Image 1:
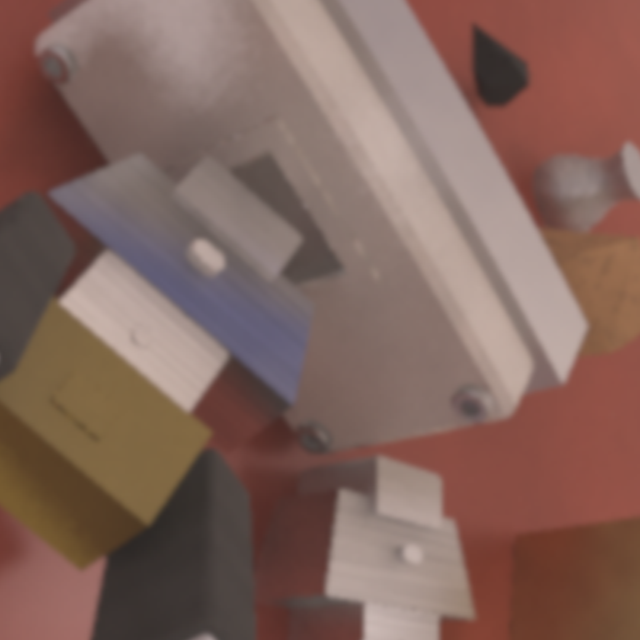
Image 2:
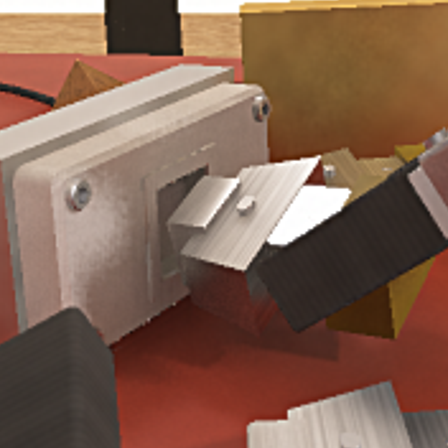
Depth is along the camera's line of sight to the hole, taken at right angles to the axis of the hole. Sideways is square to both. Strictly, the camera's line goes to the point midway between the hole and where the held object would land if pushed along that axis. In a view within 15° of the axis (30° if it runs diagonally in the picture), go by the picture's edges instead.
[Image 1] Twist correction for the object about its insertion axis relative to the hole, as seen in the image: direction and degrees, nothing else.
clockwise 18.0°

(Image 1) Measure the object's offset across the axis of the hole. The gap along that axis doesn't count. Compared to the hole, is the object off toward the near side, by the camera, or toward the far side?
Toward the near side, 1.1 mm.

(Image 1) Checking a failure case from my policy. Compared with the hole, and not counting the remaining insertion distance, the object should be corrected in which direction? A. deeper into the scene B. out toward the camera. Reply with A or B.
A

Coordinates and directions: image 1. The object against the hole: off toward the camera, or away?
toward the camera

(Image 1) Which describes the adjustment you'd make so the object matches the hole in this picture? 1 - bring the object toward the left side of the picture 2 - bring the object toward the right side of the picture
2

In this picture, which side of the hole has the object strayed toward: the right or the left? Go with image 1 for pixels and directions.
It has strayed toward the left.

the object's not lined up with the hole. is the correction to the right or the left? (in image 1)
to the right

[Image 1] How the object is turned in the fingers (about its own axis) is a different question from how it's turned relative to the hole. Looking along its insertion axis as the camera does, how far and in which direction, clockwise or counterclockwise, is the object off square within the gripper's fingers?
It's 18.0° counterclockwise off square in the fingers.

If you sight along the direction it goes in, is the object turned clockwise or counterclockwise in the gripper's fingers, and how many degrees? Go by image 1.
Counterclockwise, 18.0 degrees

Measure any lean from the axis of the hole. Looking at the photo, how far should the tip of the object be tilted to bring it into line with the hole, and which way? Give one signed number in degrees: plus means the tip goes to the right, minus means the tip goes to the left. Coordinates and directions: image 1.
3.1°

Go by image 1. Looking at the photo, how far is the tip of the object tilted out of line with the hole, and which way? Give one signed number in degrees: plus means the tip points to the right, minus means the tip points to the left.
-3.1°

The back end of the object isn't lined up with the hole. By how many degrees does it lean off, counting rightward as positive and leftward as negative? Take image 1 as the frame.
+3.1°
